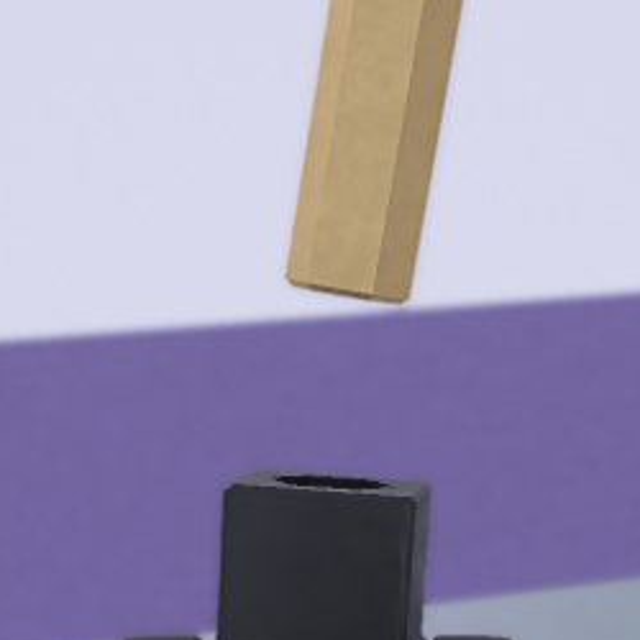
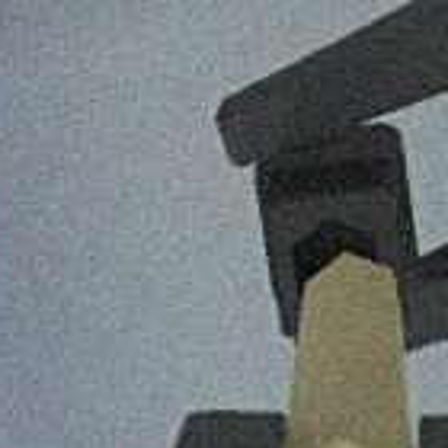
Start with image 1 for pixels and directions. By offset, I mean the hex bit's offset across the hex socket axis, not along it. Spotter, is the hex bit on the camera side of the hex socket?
Yes
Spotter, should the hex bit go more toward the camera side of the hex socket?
No
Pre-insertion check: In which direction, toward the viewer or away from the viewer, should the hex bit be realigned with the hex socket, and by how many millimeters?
Away from the viewer, 1.9 mm
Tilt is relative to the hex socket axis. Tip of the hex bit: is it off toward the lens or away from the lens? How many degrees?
Away from the lens, 2.0°
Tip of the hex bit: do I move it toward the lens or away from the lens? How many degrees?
Toward the lens, 2.0°
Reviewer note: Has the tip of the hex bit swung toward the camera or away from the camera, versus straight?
The tip has swung 2.0° away from the camera.
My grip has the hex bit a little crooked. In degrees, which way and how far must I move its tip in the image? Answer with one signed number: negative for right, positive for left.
-6.4°
